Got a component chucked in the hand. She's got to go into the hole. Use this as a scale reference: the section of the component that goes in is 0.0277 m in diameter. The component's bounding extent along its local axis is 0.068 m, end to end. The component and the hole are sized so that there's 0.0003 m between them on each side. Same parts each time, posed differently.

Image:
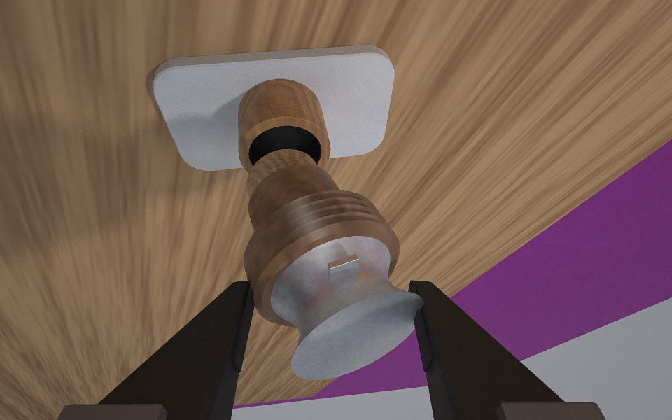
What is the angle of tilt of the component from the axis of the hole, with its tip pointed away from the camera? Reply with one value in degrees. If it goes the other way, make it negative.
9
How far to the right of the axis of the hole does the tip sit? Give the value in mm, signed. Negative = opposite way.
-2.4
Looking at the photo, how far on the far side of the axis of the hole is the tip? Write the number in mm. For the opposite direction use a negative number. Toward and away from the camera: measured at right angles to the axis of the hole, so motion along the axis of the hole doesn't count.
-0.6
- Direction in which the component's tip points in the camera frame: [-0.39, -0.63, 0.67]

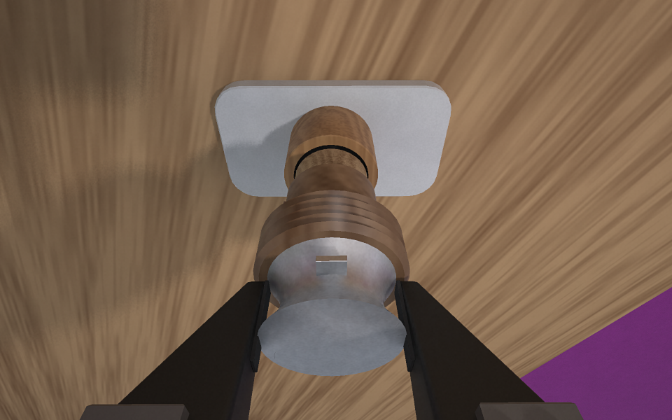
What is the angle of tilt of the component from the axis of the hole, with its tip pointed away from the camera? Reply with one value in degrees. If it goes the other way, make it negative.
0
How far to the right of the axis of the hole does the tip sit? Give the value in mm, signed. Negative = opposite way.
0.0
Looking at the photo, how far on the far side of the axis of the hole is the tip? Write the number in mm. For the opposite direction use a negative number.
0.0
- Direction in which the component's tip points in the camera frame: [-0.01, -0.65, 0.76]

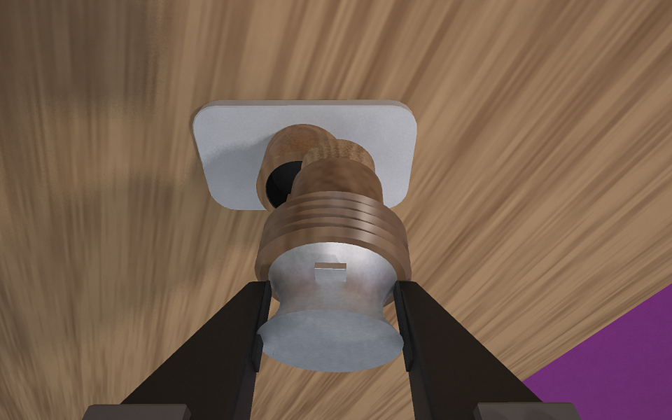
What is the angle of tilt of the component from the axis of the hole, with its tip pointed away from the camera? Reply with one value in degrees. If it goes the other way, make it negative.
-8
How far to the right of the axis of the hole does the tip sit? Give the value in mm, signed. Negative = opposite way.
14.0
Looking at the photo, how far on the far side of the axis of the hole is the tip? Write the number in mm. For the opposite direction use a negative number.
-14.2
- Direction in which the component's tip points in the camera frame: [0.04, -0.72, 0.69]

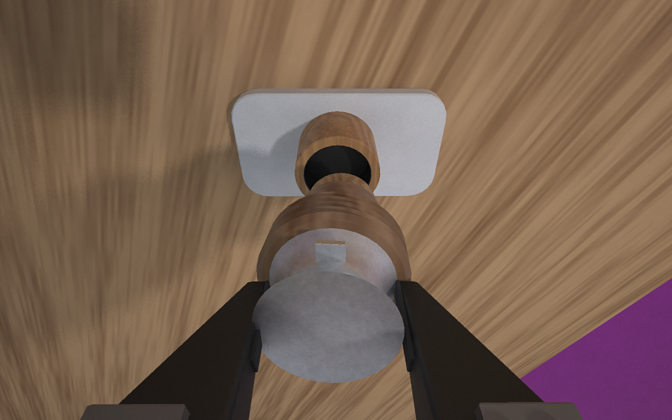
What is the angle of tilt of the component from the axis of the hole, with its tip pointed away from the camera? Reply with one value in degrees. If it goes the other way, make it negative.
11
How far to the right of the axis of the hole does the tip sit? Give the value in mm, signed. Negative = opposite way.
1.4
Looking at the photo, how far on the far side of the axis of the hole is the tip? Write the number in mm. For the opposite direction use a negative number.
4.9
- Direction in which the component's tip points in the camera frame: [0.06, -0.46, 0.88]

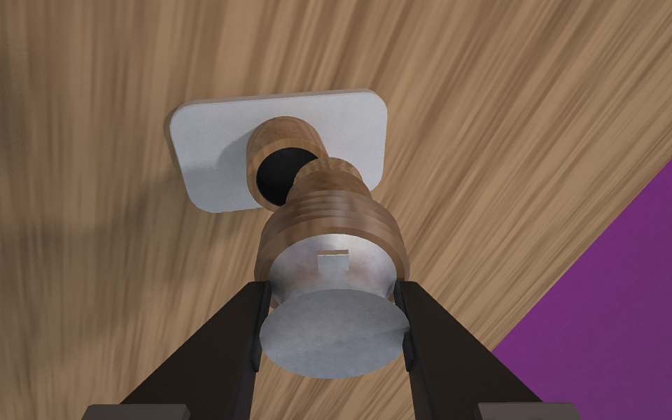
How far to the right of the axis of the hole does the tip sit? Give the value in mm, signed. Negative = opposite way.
13.6
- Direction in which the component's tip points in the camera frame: [-0.04, -0.59, 0.81]

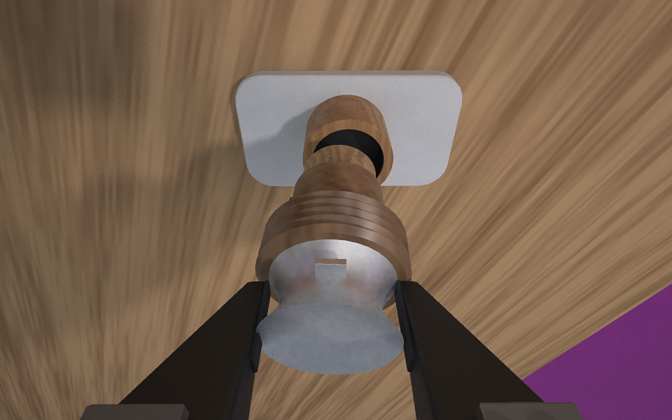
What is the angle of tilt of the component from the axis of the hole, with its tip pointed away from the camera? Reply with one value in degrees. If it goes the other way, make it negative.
-4
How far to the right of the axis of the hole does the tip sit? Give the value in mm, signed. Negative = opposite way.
-3.5
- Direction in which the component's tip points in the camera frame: [0.05, -0.68, 0.73]

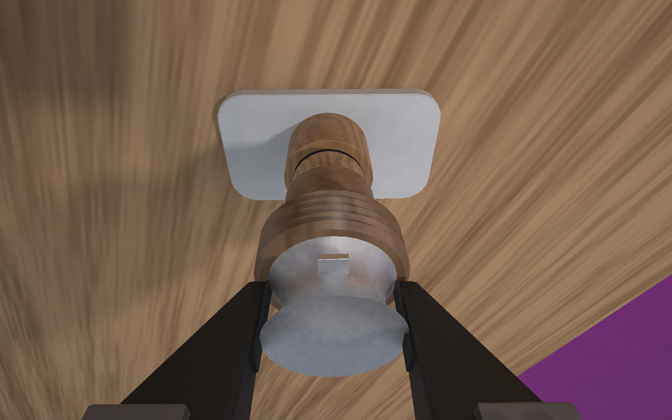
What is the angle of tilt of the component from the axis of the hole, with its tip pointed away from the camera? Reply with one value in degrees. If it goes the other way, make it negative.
0
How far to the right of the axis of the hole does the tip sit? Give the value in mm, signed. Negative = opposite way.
0.1
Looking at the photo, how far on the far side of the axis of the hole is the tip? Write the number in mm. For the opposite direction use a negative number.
-4.0
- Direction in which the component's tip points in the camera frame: [-0.04, -0.63, 0.77]

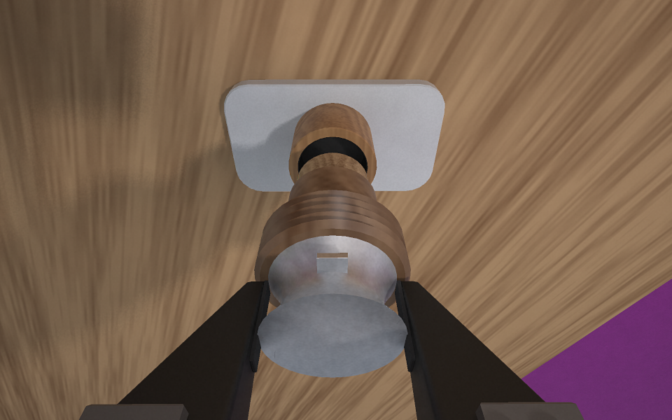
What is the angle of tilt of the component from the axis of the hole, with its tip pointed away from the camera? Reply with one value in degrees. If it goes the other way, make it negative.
0
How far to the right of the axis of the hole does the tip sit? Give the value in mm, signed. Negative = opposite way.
0.0
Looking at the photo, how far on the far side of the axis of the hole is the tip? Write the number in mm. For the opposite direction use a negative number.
0.0
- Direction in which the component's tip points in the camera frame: [-0.01, -0.62, 0.78]
